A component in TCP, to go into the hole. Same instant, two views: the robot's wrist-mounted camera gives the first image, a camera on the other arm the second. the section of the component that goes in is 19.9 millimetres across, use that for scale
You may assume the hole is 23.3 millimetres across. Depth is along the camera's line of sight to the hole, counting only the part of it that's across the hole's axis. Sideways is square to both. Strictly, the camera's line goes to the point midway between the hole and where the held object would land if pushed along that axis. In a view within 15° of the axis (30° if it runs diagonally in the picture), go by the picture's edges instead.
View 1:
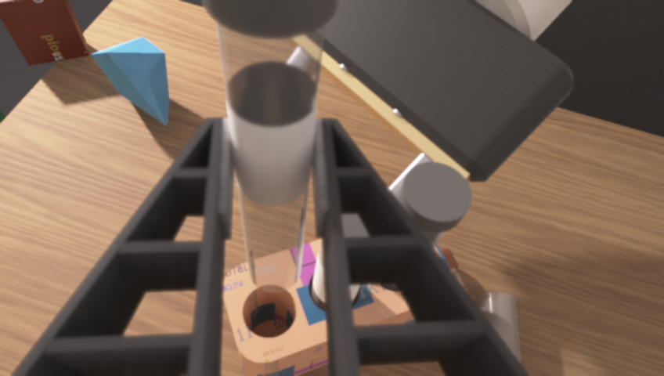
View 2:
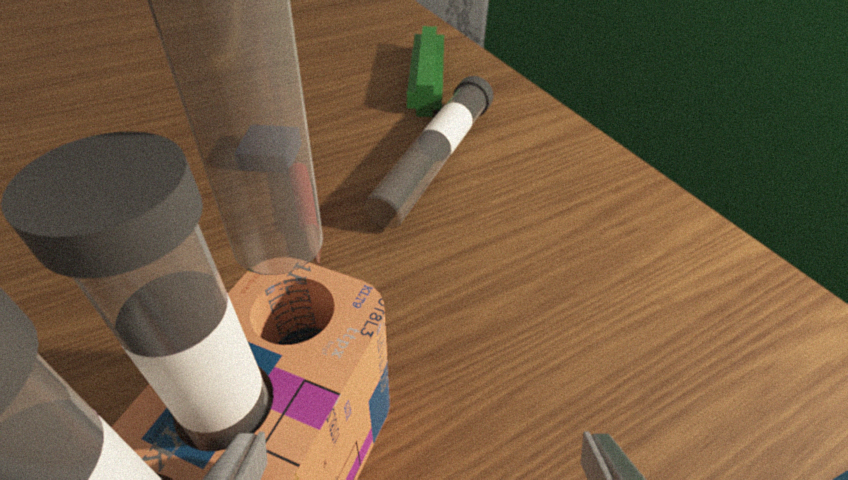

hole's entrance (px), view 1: (269, 310)
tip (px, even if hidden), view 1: (274, 268)
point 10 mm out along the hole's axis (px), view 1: (269, 303)
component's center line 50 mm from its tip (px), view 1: (273, 198)
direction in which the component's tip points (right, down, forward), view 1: [-0.09, 0.56, 0.82]
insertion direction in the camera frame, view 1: [-0.09, 0.53, 0.84]
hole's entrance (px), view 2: (292, 309)
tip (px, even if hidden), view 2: (278, 244)
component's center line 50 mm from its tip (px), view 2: (226, 24)
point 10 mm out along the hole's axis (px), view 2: (286, 287)
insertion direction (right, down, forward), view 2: [-0.02, 0.70, 0.71]
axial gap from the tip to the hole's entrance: 32.5 mm
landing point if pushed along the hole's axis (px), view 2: (300, 326)
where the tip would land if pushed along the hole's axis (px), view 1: (275, 296)
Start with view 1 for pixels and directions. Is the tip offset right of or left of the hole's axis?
right
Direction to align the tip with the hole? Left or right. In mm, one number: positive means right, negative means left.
-2.5
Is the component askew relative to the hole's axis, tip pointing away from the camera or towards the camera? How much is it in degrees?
towards, 2 deg
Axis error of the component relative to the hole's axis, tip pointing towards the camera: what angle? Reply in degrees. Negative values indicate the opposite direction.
2
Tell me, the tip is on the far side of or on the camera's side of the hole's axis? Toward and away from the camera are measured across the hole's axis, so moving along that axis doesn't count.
far side
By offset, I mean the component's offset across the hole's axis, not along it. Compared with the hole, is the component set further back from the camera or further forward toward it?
Further back
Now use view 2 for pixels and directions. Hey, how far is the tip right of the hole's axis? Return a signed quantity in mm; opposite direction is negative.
0.8
